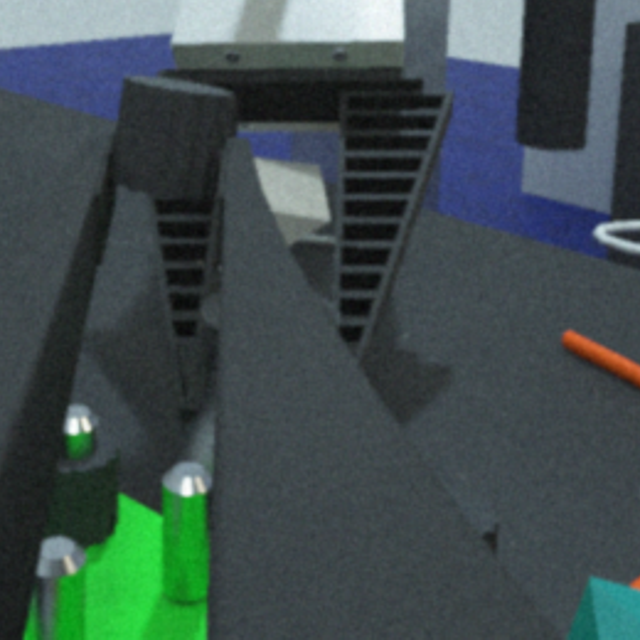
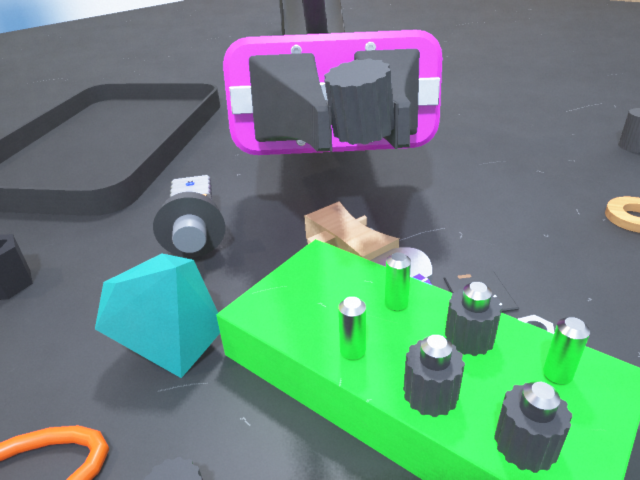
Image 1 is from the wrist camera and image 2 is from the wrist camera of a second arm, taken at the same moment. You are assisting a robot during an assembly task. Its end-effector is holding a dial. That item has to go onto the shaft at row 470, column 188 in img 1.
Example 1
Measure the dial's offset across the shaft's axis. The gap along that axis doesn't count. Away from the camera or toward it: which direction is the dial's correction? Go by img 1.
Away from the camera.

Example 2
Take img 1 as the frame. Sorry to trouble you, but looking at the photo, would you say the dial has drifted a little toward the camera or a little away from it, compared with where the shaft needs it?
toward

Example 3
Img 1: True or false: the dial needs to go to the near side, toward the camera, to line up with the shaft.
False

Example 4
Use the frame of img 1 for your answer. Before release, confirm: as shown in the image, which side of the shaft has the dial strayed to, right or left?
Left

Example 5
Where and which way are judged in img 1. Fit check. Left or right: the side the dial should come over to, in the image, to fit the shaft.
Right

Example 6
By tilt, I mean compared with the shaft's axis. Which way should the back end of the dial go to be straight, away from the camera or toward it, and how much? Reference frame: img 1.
Toward the camera, 5 degrees.

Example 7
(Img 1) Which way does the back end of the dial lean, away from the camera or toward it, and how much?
Away from the camera, 5 degrees.

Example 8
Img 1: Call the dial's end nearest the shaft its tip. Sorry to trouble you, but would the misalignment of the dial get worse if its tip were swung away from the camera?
No

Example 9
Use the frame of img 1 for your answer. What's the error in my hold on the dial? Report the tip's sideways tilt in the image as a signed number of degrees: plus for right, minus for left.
-8°

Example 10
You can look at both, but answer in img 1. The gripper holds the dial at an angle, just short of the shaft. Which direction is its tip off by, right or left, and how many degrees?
Left, 8 degrees

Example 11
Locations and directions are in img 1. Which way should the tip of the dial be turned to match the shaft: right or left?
Right
